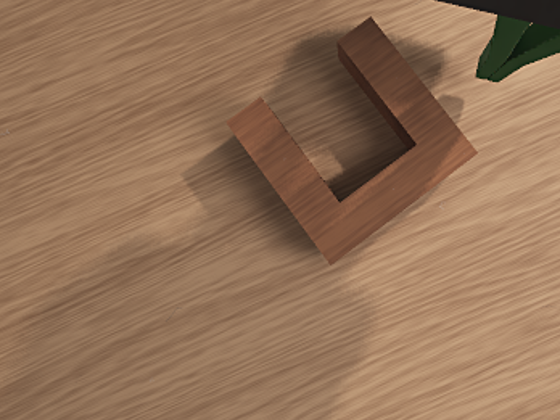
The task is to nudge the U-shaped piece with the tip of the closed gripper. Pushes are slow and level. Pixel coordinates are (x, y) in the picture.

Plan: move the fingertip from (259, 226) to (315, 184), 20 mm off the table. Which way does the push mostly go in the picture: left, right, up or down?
right

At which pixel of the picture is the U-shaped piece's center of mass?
(359, 152)

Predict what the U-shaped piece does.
It slides along with almost no turn.
